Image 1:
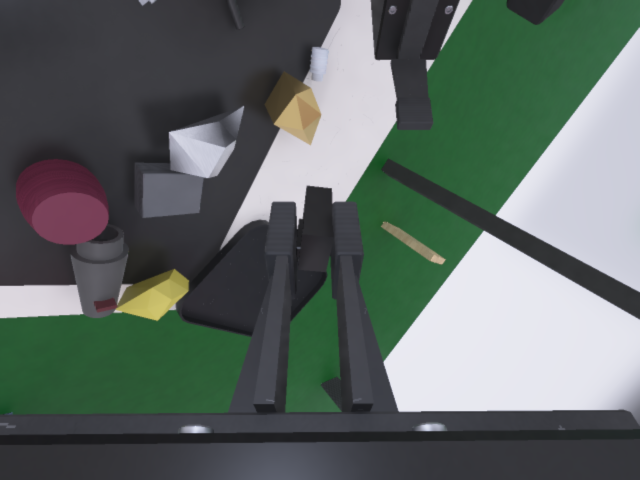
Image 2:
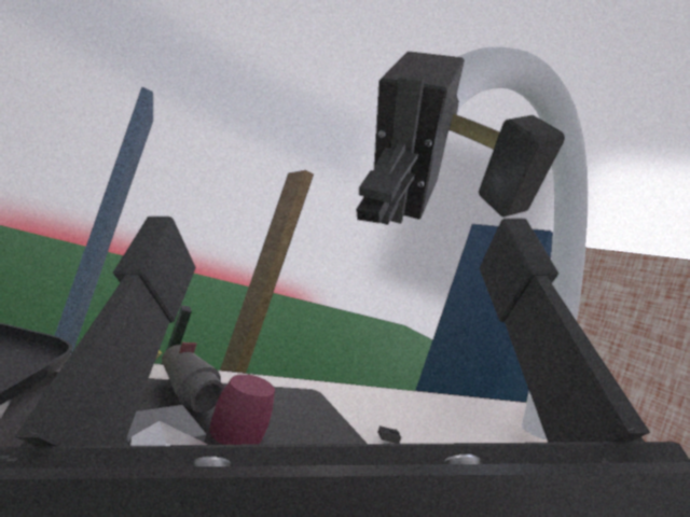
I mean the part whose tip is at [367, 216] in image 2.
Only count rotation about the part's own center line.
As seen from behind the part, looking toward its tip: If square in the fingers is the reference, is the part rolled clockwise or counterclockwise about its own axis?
clockwise

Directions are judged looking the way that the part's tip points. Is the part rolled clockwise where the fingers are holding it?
yes

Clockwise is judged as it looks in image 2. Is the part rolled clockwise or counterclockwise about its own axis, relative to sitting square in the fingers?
counterclockwise

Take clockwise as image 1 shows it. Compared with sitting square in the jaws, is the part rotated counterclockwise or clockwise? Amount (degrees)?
6° clockwise
